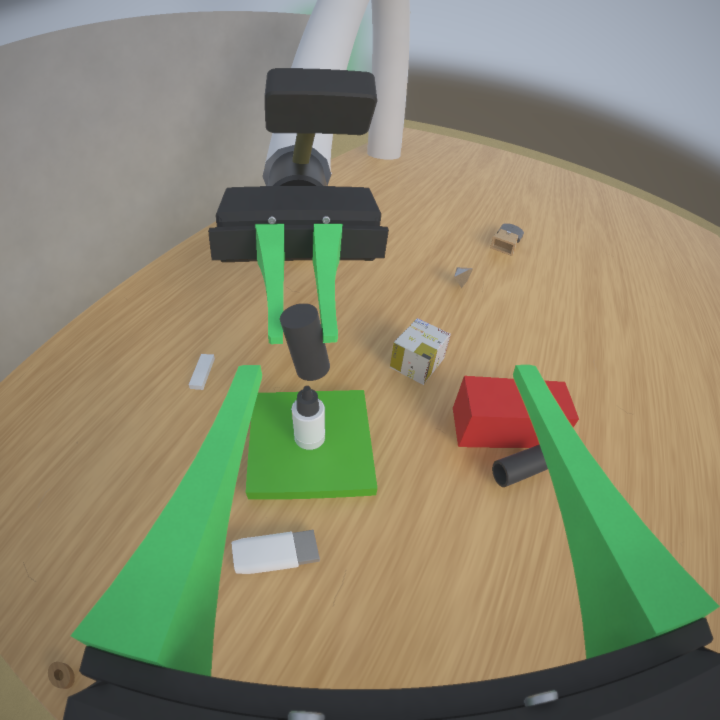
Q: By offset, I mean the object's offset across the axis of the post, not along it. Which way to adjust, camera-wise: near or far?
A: Near.
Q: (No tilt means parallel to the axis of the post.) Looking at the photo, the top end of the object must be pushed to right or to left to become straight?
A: right
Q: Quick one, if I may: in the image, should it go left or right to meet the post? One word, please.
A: left
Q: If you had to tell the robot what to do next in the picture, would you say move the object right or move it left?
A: I'd say move it left.
